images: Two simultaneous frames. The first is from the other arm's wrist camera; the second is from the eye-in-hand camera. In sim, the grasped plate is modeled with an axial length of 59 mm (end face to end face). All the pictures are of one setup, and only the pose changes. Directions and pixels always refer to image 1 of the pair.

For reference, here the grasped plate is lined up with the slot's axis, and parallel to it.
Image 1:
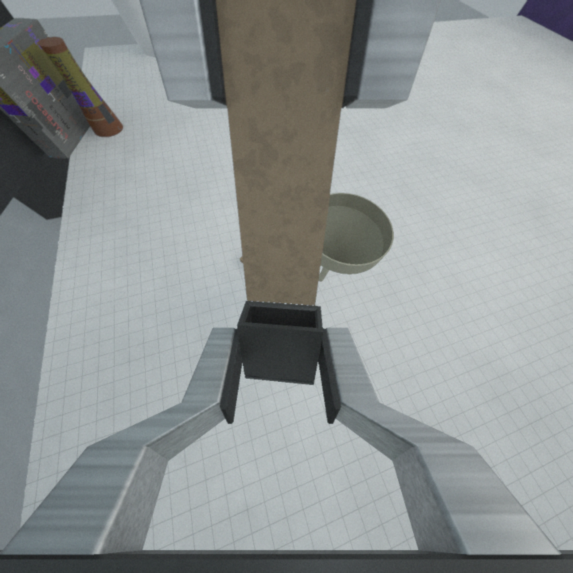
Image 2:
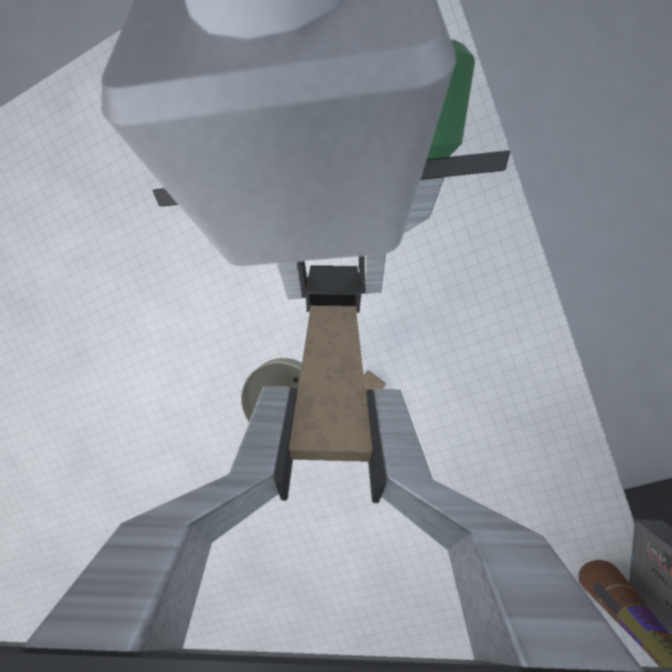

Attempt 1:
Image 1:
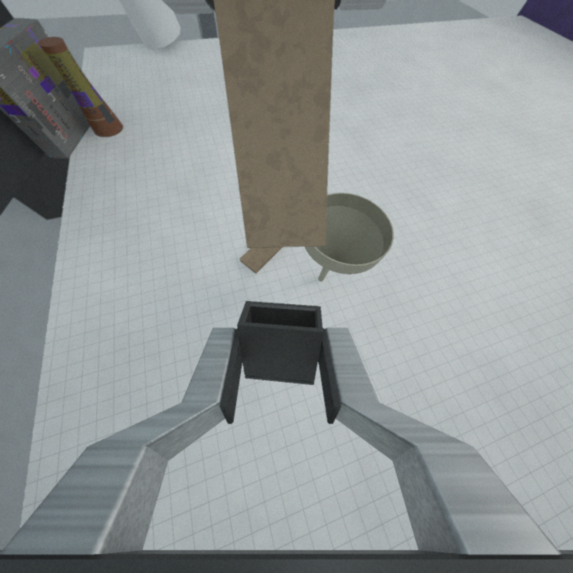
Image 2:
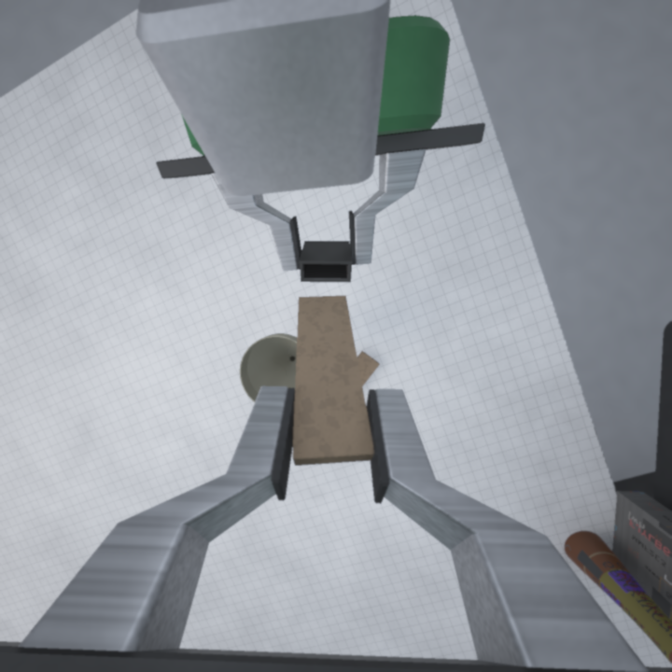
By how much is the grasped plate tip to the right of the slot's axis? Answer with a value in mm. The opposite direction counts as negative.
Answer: 0.9
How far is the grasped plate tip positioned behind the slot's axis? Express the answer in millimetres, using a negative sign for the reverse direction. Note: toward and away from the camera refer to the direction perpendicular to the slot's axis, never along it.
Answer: 1.7
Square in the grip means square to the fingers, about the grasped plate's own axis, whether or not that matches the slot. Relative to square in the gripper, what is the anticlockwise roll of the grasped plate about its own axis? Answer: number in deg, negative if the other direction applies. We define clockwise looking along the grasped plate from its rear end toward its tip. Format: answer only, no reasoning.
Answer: 0
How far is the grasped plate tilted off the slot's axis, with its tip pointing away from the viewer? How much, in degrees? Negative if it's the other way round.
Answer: -7
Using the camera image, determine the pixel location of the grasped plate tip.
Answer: (286, 244)
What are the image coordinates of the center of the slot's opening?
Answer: (281, 314)
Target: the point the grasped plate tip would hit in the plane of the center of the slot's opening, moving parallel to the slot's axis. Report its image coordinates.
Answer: (284, 311)

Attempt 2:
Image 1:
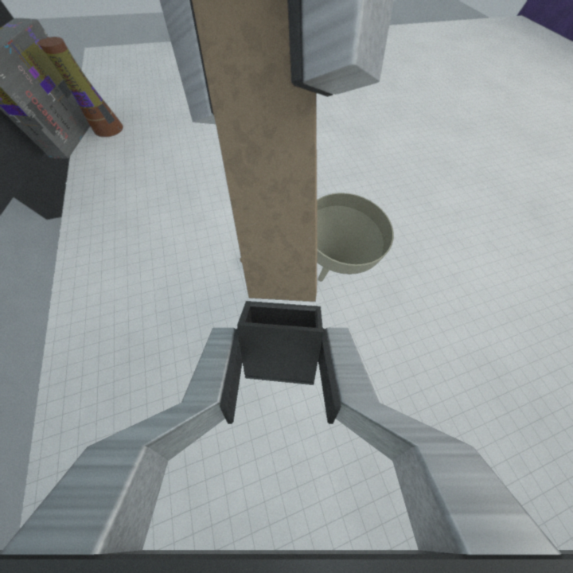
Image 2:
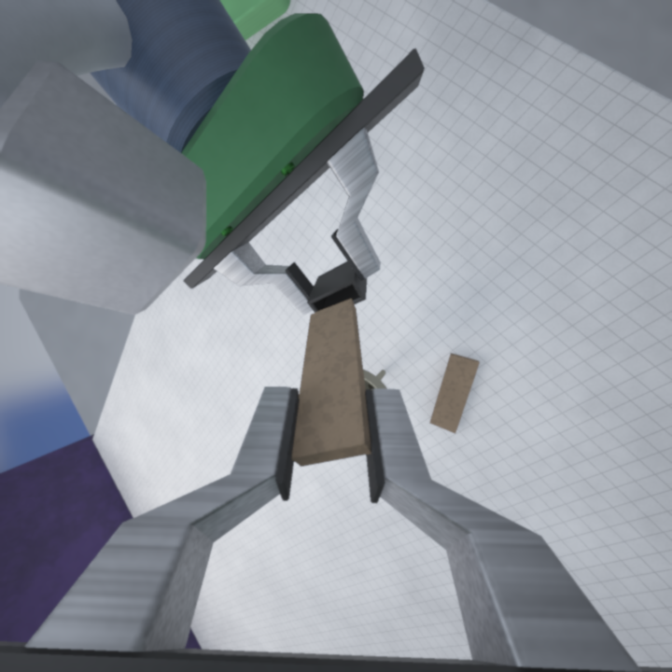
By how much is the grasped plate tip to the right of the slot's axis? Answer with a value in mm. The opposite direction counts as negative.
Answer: 0.4
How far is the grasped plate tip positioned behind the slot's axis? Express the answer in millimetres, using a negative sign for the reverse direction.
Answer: 0.2
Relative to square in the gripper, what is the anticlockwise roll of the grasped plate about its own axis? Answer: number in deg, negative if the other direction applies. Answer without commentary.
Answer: 26
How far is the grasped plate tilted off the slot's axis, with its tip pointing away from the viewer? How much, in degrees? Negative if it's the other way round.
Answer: -5
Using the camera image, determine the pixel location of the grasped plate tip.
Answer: (282, 295)
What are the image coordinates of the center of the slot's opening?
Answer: (281, 314)
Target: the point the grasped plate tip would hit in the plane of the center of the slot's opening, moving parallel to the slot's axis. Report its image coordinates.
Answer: (282, 314)

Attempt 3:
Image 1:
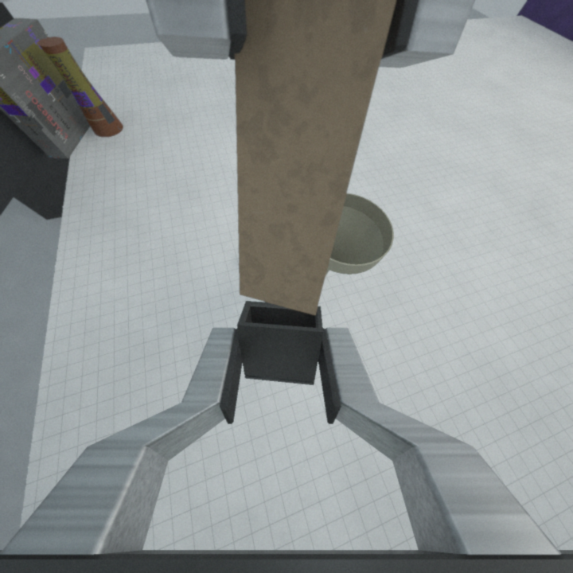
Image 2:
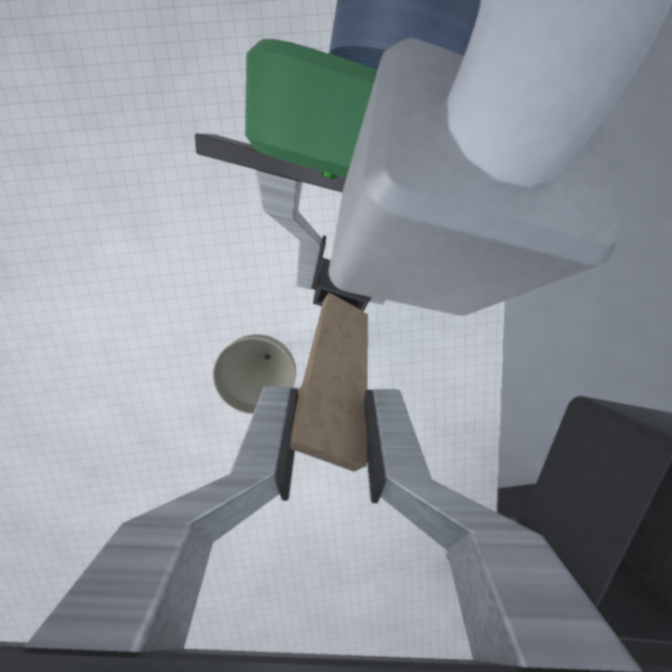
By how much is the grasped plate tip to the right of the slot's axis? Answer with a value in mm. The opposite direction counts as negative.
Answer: -0.6
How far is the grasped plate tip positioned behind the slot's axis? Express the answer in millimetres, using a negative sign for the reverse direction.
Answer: -6.4
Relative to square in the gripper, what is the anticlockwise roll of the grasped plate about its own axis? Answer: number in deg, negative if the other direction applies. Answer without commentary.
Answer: -29
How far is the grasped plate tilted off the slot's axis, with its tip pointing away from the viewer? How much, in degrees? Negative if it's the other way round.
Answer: 0
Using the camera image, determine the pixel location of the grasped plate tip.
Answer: (279, 298)
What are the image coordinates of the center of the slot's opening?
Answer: (281, 314)
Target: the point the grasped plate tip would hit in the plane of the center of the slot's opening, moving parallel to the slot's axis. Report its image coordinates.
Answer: (278, 331)

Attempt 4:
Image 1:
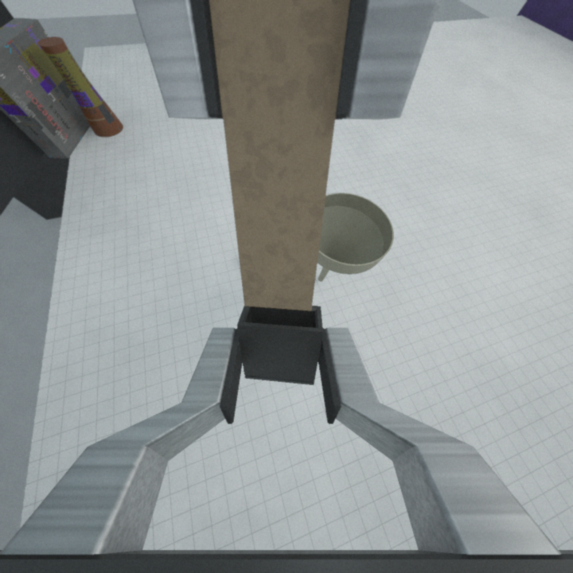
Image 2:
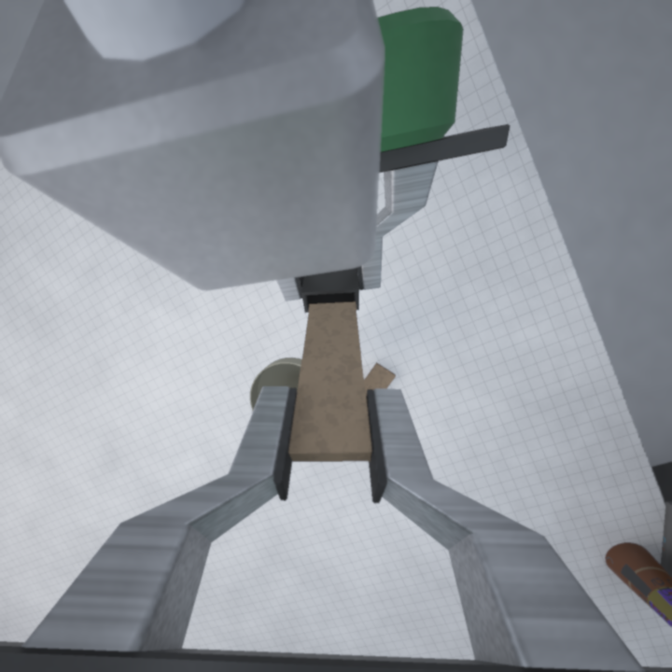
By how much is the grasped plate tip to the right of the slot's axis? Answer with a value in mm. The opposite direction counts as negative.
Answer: -0.8
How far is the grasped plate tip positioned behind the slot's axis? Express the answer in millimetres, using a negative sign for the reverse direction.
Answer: 0.1
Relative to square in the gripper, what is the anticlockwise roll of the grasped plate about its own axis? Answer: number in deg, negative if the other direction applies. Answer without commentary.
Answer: 5
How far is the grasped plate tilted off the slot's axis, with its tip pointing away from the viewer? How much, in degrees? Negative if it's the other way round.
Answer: 0
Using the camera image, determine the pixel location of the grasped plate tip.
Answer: (278, 302)
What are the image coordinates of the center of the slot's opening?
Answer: (281, 314)
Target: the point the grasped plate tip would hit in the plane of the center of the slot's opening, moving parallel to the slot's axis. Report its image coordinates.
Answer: (278, 314)

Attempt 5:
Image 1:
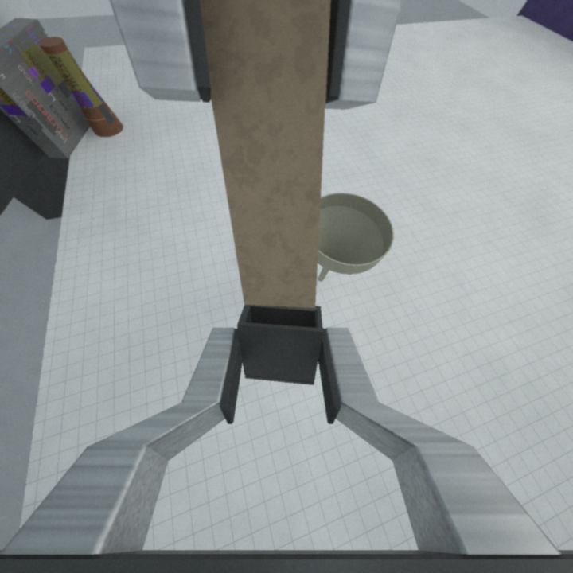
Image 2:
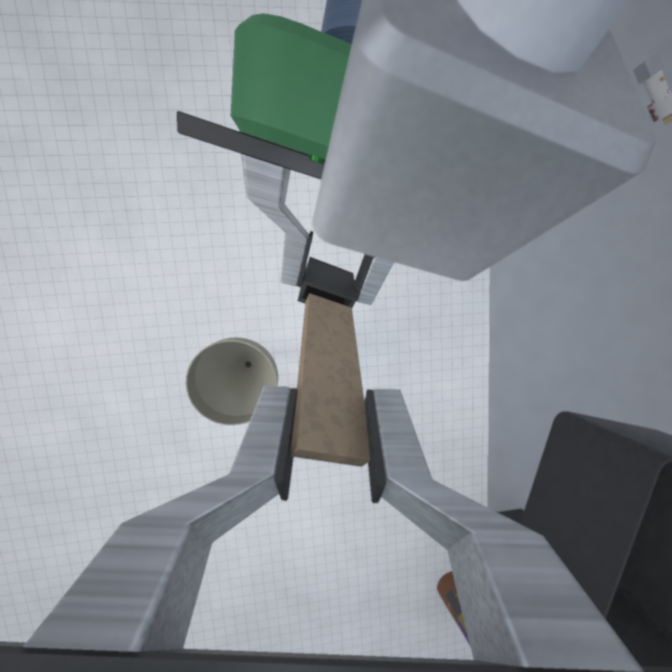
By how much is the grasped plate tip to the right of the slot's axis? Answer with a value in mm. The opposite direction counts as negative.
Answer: -0.3
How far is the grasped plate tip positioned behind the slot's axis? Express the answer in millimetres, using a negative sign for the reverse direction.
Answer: -2.4
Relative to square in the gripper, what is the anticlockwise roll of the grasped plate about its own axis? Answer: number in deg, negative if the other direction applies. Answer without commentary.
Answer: -23
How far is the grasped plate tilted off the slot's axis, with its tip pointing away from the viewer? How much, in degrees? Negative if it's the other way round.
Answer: -4
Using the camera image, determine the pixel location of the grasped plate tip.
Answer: (280, 300)
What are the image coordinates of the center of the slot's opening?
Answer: (281, 314)
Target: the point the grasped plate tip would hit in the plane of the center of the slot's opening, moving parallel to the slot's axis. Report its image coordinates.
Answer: (280, 320)
